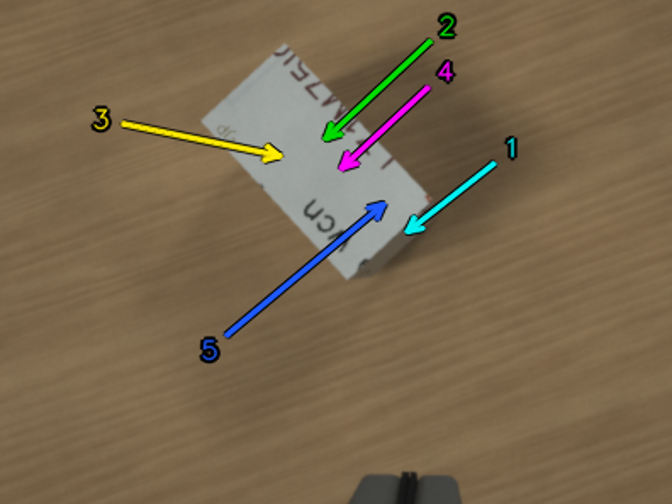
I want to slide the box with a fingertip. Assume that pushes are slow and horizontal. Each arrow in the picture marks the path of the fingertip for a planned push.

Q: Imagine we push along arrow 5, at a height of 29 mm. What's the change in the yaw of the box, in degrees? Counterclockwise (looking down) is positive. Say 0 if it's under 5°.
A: 36
